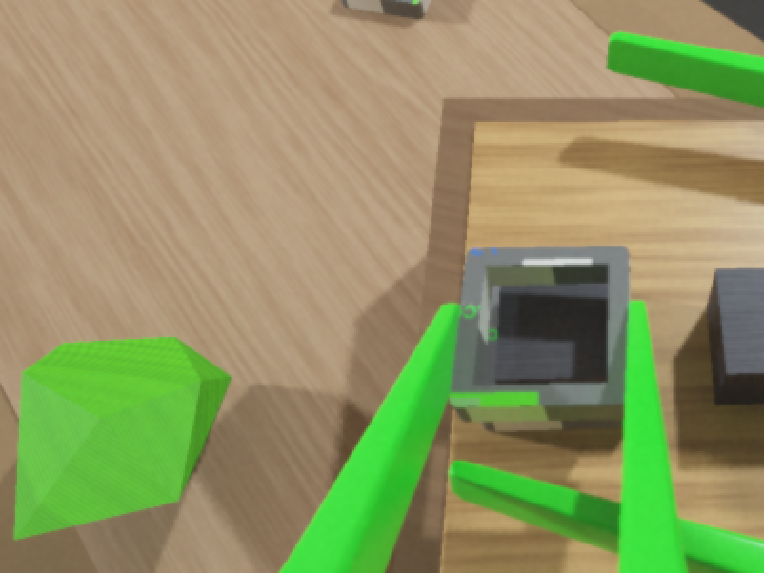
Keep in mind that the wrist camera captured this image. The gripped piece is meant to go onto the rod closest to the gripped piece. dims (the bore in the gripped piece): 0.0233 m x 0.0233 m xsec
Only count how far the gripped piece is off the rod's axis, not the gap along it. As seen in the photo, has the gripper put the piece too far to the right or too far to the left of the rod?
It has put it too far to the left.
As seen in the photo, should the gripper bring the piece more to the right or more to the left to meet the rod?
It should bring it more to the right.
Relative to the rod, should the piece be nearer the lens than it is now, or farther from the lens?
Farther
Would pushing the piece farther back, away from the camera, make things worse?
No
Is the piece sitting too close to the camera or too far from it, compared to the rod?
Too close
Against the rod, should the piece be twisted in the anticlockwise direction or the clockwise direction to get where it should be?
anticlockwise
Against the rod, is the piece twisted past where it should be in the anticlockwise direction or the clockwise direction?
clockwise
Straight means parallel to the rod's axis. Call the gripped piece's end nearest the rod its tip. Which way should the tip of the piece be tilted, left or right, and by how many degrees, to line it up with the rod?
Left, 3.8 degrees
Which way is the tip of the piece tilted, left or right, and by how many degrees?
Right, 3.8 degrees
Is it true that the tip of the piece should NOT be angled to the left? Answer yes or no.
no
